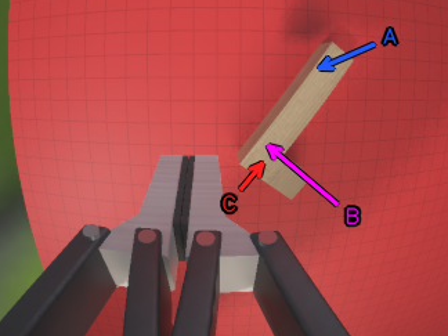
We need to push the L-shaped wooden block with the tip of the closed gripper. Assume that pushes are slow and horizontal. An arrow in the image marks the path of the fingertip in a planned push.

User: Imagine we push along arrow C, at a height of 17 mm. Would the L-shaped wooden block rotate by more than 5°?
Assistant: No.
